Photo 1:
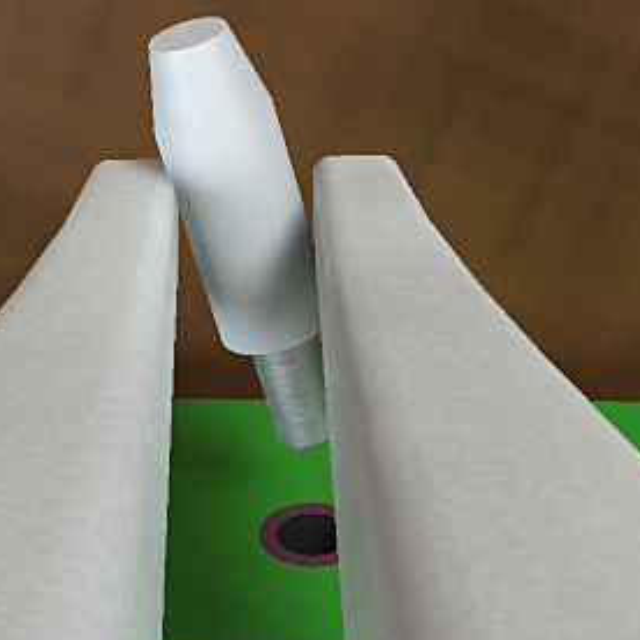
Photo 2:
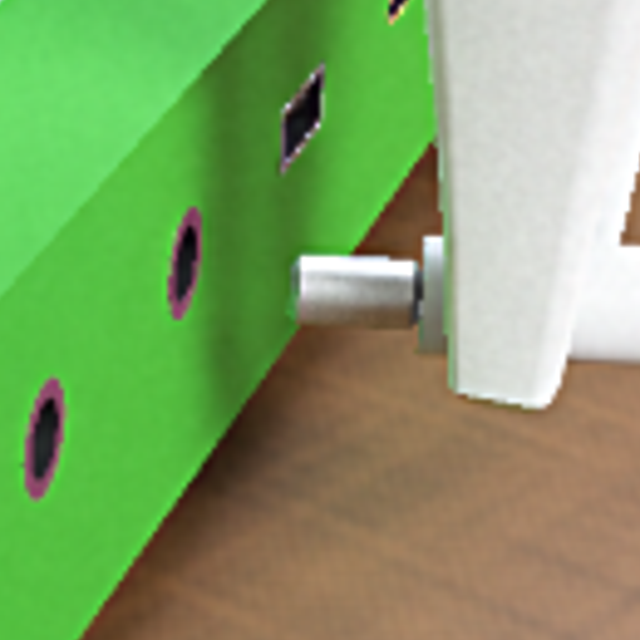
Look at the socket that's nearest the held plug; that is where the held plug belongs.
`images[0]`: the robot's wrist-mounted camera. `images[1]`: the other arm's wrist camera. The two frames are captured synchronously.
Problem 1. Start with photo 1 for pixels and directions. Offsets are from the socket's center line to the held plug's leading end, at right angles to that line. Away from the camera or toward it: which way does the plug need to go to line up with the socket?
toward
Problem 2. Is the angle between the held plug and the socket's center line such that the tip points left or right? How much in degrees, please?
Right, 15 degrees
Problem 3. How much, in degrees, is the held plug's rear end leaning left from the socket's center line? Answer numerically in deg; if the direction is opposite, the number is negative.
15
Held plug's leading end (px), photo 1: [312, 435]
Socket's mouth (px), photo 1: [313, 534]
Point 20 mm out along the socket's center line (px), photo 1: [312, 324]
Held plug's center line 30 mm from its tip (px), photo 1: [211, 111]
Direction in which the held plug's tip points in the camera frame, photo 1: [0.27, 0.89, 0.38]
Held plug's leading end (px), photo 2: [289, 289]
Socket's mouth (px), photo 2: [185, 263]
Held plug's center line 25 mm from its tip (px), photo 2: [590, 305]
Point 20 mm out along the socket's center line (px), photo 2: [415, 302]
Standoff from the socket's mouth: 9.2 mm
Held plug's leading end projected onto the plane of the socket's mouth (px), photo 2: [184, 271]
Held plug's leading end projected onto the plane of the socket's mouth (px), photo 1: [313, 529]
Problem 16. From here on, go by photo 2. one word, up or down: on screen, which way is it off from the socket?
down
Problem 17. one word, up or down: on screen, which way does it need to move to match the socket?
up
